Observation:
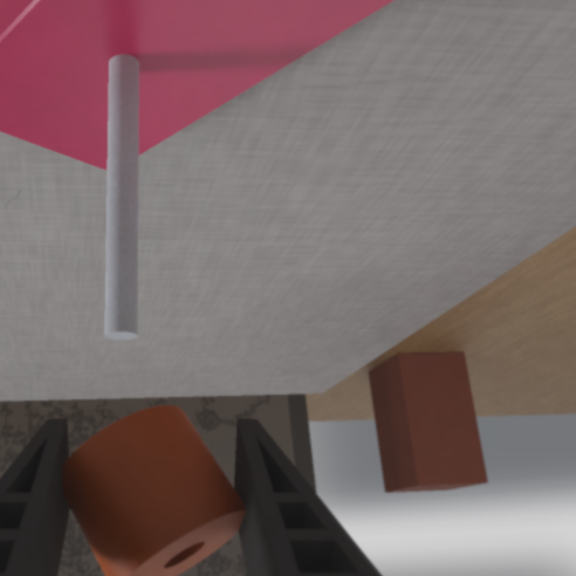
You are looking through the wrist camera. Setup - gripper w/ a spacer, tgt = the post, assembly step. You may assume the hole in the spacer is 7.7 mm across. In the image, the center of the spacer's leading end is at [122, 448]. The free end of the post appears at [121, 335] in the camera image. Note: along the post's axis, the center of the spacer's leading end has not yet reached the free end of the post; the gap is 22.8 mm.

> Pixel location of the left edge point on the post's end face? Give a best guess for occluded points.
[104, 335]
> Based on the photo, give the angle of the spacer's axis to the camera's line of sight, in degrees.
70
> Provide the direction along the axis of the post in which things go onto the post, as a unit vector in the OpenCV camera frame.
[0.00, -0.97, 0.22]
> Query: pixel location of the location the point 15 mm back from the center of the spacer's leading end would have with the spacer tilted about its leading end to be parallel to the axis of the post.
[121, 538]
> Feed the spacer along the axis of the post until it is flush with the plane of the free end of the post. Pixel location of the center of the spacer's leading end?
[123, 321]
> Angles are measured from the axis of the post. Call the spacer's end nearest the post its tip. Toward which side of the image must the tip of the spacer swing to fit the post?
Right
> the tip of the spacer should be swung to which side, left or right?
right
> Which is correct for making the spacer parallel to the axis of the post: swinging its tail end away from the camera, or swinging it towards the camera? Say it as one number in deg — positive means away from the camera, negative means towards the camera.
19
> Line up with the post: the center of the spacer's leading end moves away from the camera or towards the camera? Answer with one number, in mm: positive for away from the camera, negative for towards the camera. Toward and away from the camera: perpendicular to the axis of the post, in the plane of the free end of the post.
11
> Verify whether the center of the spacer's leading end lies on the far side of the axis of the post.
No
